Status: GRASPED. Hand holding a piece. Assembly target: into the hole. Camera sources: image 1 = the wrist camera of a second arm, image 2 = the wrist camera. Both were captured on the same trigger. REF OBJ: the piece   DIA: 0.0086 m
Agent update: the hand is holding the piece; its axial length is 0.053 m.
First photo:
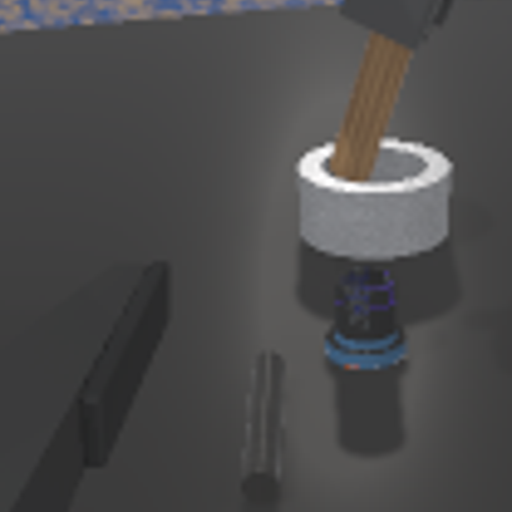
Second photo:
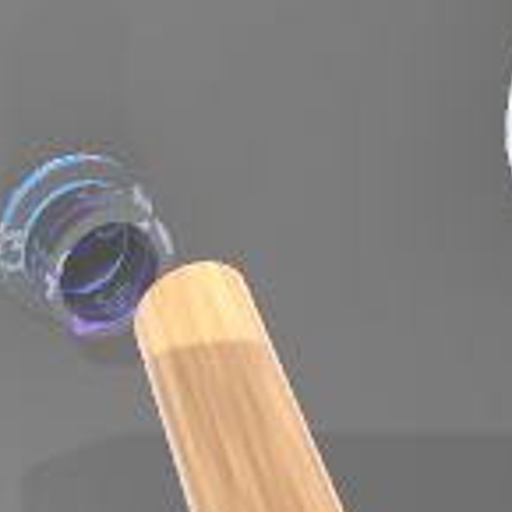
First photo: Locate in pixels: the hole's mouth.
(365, 278)
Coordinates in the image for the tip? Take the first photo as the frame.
(350, 170)
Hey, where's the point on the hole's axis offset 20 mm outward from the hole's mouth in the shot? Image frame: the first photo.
(364, 185)
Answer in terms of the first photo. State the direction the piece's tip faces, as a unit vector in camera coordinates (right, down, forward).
[-0.32, 0.82, 0.47]
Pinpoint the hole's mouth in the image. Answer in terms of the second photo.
(108, 274)
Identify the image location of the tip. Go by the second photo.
(189, 311)
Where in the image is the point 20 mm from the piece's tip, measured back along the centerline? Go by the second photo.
(252, 482)
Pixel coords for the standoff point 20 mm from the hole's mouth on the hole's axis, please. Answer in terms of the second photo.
(173, 337)
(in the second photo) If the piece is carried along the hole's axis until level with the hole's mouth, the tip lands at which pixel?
(112, 243)
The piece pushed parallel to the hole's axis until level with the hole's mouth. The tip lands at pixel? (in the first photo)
(351, 277)
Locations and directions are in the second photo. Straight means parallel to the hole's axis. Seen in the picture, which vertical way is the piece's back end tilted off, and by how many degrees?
Down, 18°
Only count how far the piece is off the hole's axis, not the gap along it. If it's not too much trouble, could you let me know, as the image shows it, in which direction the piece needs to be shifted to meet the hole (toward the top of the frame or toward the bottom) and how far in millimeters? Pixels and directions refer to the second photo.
Toward the bottom of the frame, 3 mm
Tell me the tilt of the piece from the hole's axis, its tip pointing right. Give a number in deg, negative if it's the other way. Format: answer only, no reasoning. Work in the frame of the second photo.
+1
